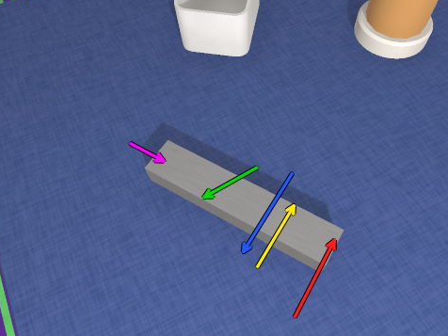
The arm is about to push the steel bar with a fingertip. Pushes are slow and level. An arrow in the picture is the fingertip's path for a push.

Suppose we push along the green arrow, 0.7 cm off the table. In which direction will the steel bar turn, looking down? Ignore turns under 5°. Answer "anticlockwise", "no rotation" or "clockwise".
anticlockwise
